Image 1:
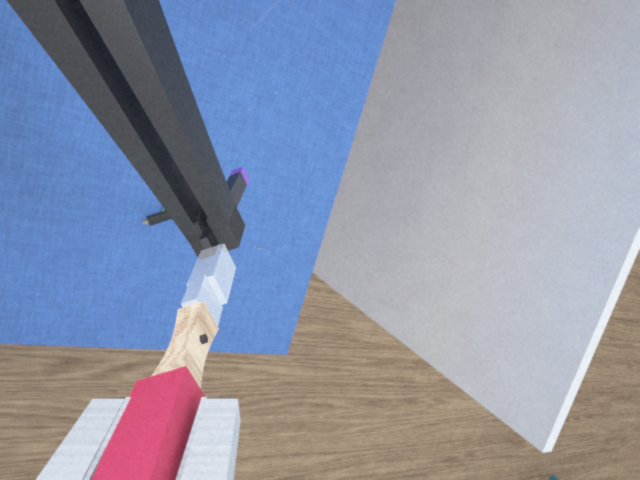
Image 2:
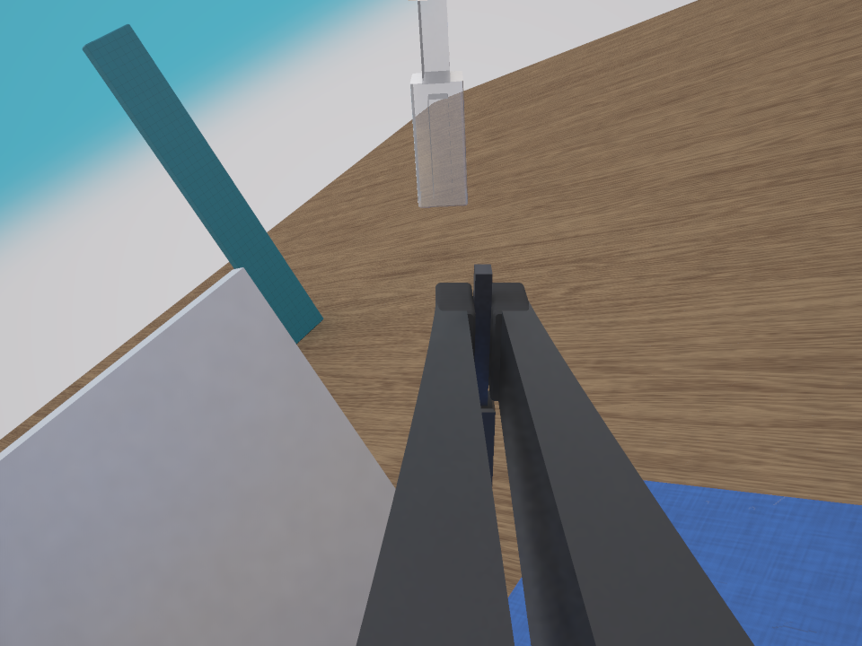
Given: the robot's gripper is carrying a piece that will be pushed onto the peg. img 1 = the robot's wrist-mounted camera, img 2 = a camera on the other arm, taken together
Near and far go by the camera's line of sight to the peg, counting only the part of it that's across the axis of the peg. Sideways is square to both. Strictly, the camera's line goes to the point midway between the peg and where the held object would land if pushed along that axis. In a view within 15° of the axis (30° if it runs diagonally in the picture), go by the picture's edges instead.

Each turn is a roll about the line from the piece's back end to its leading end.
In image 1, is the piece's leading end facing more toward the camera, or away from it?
away
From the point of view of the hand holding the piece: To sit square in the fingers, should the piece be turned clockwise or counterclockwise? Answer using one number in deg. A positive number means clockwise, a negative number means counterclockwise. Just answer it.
+18
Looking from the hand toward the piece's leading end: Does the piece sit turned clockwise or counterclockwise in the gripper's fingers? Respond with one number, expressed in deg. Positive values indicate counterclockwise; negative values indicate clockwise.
+18
